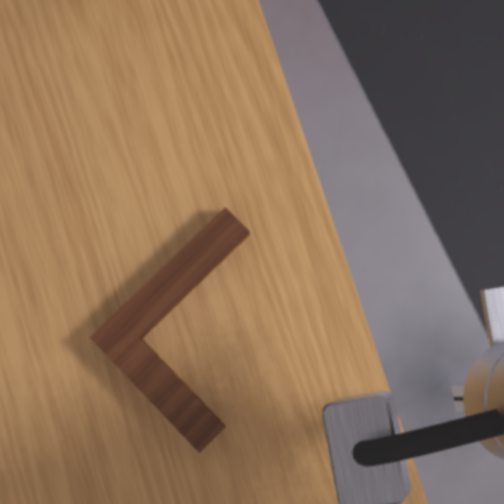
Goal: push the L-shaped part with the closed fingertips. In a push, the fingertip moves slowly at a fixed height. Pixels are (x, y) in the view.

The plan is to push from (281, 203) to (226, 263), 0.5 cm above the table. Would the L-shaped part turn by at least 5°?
No
